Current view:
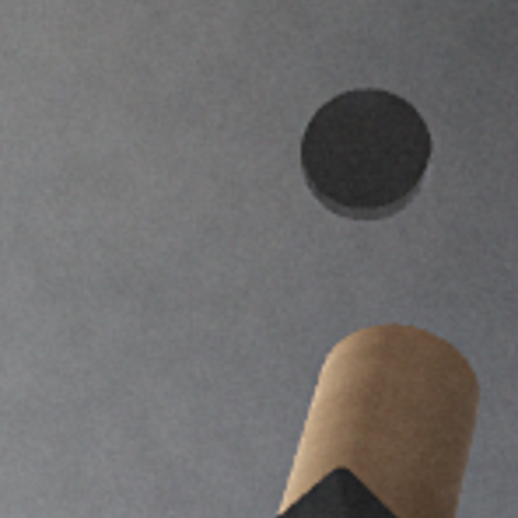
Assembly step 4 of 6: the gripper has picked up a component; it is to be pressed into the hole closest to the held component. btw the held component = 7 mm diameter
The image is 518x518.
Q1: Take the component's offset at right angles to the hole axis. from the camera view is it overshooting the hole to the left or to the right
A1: to the right
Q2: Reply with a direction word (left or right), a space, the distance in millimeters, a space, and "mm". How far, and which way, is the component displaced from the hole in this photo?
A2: right 1 mm
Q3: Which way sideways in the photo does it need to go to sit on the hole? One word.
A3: left
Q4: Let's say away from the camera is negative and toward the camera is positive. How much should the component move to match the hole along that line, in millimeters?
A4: -1 mm
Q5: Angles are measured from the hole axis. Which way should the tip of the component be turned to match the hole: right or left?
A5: Left
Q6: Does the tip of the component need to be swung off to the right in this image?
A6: No.
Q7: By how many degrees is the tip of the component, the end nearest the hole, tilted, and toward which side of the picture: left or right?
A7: 12° to the right
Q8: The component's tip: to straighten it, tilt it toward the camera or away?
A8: Away, by 13°.
